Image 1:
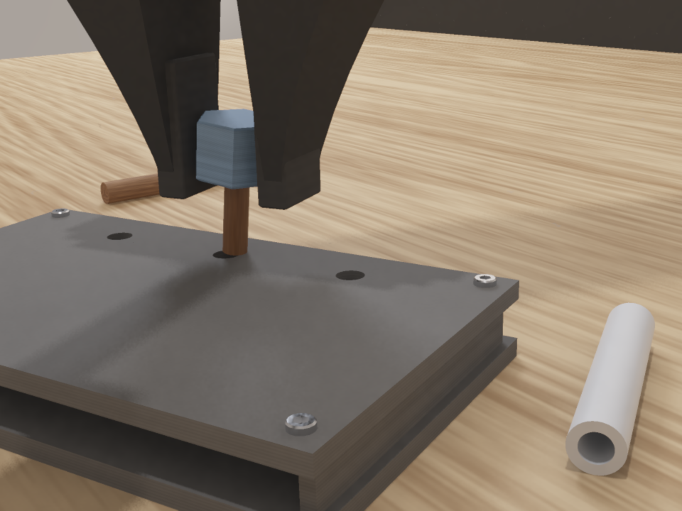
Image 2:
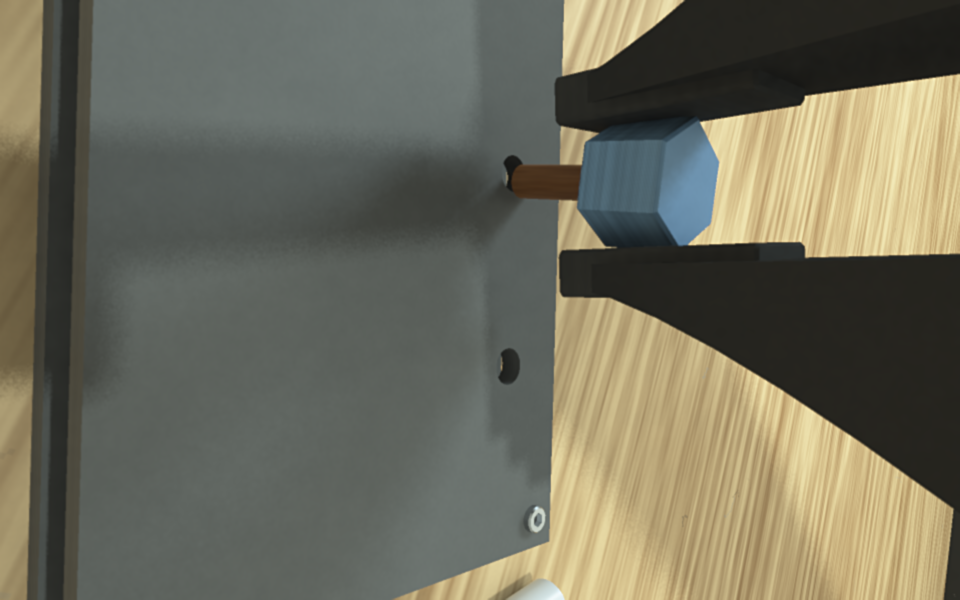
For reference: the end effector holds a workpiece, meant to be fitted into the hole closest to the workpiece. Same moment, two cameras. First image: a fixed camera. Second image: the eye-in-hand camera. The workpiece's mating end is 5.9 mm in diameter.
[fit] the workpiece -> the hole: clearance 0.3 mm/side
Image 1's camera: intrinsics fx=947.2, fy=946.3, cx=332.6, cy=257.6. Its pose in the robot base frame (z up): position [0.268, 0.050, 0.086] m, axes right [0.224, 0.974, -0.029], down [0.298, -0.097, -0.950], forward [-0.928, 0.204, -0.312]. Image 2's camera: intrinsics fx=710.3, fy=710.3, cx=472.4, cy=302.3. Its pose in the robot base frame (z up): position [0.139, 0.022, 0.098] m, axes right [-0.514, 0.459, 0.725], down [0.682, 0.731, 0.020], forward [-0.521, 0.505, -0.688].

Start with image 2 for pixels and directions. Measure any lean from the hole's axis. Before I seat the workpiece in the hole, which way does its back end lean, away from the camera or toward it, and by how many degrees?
Toward the camera, by 2 degrees.
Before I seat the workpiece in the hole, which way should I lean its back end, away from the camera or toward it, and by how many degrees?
Away from the camera, by 2 degrees.
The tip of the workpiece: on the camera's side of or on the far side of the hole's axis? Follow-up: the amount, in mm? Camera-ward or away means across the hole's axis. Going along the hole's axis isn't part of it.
1.6 mm to the far side
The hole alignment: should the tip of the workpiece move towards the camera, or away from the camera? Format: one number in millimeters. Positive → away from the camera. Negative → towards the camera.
-1.6
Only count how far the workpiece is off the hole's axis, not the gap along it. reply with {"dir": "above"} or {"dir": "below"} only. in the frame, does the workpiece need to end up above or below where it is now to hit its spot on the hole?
{"dir": "above"}
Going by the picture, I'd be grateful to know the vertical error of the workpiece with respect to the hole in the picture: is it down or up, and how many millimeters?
Down, 1.6 mm
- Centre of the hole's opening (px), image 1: [226, 254]
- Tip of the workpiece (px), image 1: [235, 250]
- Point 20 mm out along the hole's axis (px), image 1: [220, 171]
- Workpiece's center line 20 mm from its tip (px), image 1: [237, 169]
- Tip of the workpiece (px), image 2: [522, 181]
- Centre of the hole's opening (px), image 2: [513, 173]
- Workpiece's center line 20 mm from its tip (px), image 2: [619, 183]
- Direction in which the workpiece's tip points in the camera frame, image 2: [-0.71, -0.13, 0.69]
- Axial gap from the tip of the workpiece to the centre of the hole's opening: 0.5 mm
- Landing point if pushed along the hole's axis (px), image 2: [520, 181]
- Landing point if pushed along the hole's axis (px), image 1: [235, 252]
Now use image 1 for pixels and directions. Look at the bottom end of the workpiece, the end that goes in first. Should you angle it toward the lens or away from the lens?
toward
